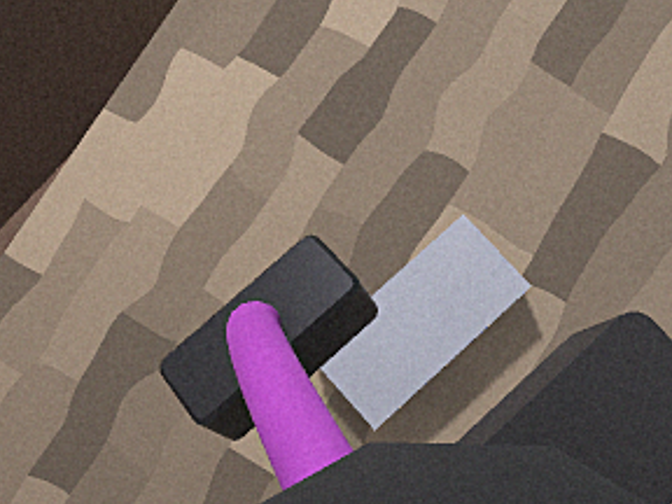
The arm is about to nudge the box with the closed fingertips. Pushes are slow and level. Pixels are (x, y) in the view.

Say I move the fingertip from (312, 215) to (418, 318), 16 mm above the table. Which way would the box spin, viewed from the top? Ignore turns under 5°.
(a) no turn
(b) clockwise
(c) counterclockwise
a
